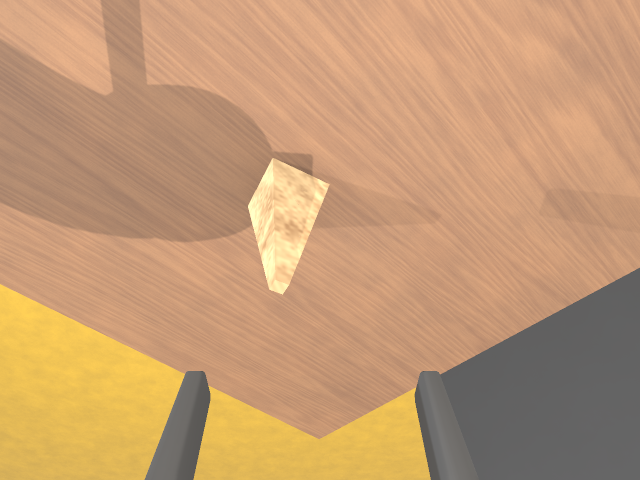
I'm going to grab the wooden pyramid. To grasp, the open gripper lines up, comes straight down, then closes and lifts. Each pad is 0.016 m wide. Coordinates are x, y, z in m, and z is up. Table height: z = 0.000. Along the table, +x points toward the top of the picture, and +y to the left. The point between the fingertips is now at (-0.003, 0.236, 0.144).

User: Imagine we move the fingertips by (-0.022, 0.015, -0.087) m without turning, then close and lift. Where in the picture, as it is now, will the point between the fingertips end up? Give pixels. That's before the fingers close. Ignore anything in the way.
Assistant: (283, 256)

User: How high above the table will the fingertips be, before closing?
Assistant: 0.057 m

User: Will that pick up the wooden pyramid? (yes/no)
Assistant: yes

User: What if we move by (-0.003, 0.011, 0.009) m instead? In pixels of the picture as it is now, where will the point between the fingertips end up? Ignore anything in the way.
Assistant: (274, 417)

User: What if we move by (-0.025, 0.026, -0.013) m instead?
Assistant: (240, 392)

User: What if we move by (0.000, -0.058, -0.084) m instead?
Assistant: (440, 222)

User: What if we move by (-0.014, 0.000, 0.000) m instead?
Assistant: (313, 409)

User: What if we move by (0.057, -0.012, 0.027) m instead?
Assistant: (377, 327)
